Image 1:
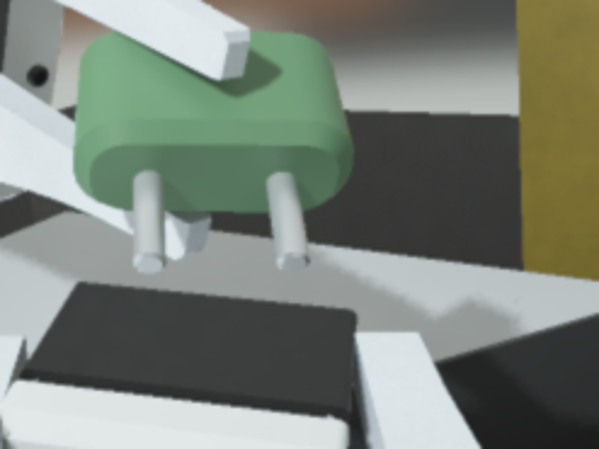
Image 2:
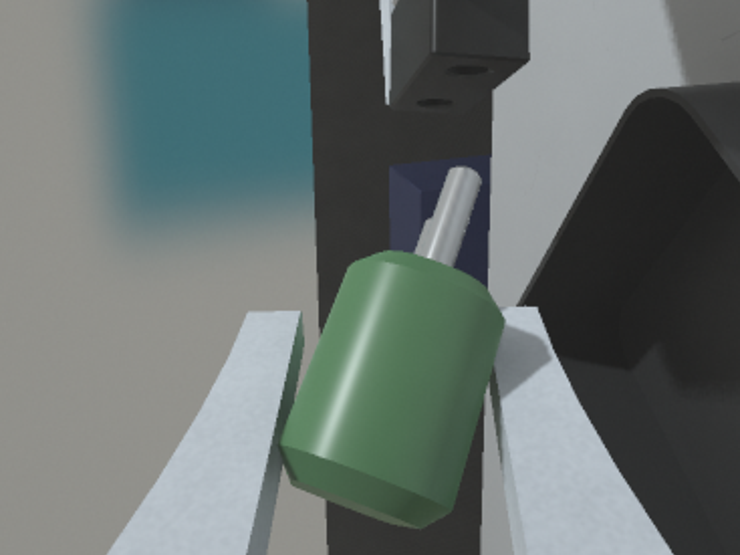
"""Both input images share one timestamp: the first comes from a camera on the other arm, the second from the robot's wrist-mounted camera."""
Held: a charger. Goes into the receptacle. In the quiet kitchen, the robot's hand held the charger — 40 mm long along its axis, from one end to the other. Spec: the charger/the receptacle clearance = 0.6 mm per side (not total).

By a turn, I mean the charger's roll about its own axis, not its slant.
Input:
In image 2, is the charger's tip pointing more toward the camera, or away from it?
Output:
Away

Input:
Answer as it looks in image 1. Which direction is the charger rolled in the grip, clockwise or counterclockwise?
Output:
Counterclockwise
